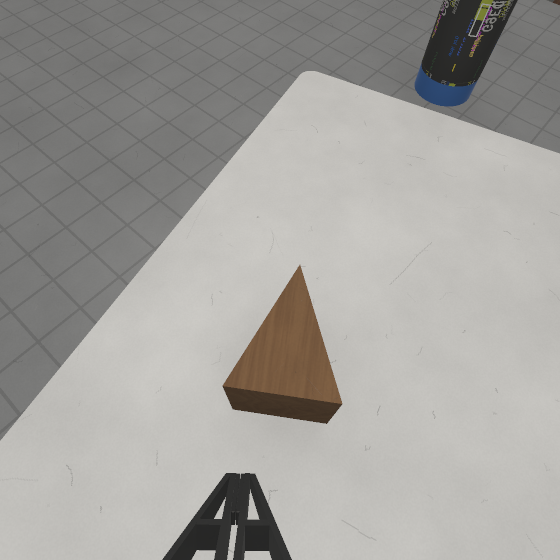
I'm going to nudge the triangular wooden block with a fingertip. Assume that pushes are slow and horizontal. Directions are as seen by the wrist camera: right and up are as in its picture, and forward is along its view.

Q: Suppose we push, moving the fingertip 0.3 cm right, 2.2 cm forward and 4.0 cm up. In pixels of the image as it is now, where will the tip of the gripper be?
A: (253, 346)

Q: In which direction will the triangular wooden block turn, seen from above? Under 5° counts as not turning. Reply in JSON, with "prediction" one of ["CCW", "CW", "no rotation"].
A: {"prediction": "CW"}
